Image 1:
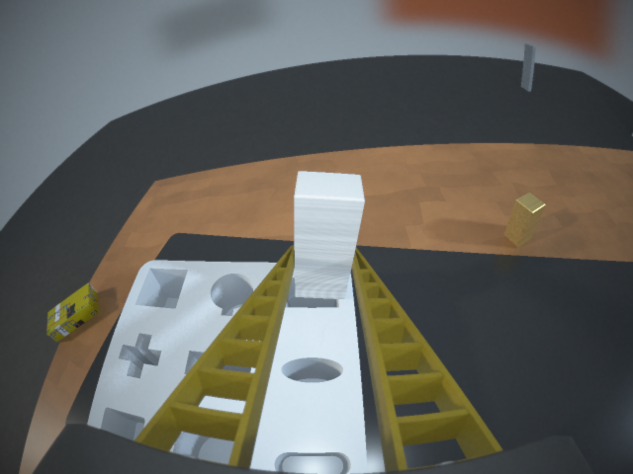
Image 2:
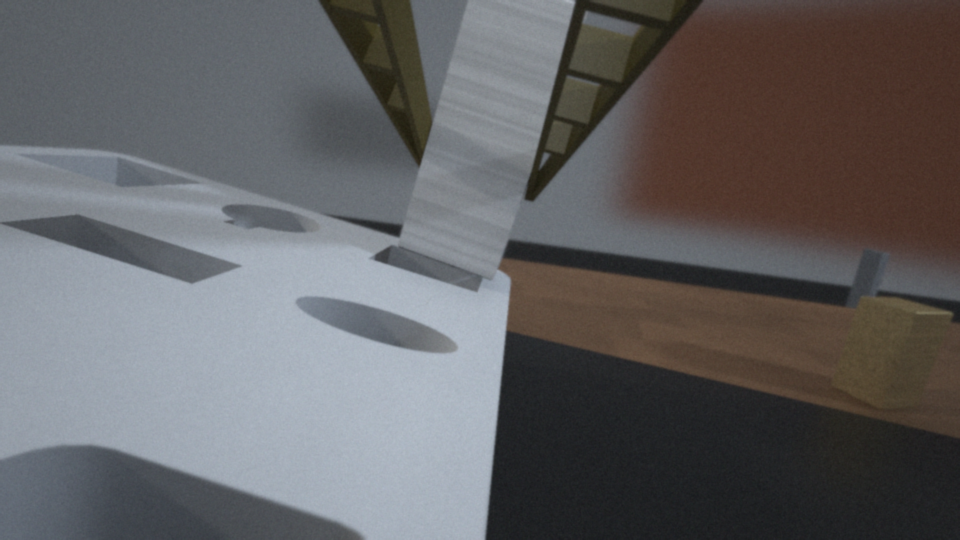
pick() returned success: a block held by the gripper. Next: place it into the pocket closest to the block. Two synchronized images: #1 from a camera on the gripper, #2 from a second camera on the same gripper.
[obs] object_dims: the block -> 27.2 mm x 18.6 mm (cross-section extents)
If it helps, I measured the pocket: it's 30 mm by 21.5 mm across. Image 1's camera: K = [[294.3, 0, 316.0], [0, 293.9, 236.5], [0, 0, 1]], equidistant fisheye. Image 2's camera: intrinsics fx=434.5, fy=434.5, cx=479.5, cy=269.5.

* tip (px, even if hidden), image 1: (320, 285)
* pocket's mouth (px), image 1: (312, 292)
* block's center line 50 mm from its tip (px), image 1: (326, 218)
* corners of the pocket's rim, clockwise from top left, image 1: (287, 277), (337, 277), (339, 307), (285, 307)
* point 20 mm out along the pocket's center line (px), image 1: (312, 270)
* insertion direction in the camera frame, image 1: [-0.01, 0.71, 0.70]
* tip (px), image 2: (451, 258)
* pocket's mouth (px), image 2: (430, 266)
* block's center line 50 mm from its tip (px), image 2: (508, 80)
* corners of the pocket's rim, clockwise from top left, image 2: (368, 258), (391, 244), (484, 273), (477, 292)
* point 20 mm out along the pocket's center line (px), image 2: (449, 198)
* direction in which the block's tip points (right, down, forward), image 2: [-0.31, 0.92, 0.24]
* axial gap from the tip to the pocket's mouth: 3.5 mm
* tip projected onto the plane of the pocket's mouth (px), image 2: (447, 269)
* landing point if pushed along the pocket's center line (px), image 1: (320, 289)
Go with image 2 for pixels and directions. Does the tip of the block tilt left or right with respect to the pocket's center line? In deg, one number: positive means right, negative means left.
-2
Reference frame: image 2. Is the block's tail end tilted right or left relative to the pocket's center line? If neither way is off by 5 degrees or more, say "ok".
ok
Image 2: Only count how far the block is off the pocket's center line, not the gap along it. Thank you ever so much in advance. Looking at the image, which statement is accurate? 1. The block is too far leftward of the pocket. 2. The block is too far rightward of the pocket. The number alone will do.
2
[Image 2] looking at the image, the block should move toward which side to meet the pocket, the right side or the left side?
the left side
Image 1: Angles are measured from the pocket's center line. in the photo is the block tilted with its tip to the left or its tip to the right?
left
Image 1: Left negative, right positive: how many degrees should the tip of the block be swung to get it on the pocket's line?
2°
